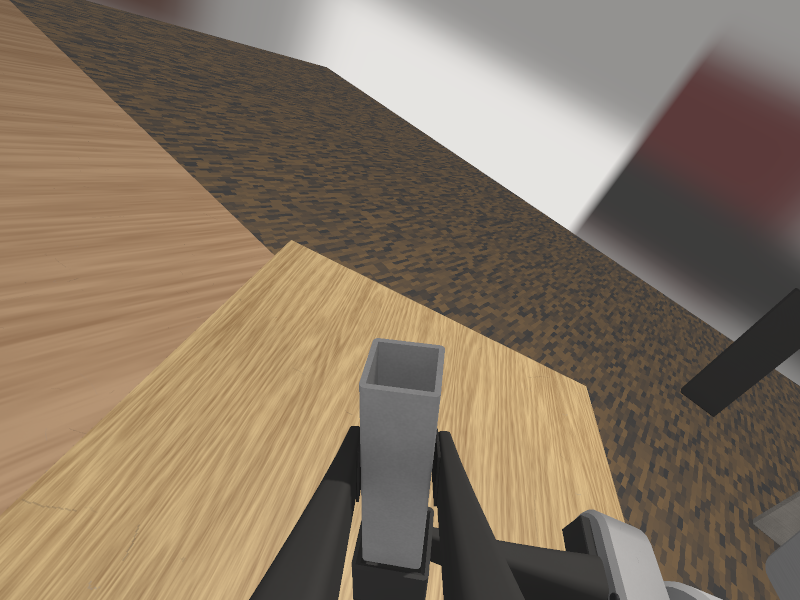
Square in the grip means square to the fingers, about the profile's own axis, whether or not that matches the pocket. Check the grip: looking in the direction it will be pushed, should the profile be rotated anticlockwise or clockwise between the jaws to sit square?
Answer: It should be rotated anticlockwise between the jaws.

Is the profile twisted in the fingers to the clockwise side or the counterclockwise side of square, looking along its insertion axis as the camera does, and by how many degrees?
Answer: the clockwise side, 6 degrees

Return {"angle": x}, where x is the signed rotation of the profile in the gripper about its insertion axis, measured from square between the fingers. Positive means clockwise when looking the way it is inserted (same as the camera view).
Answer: {"angle": 6}
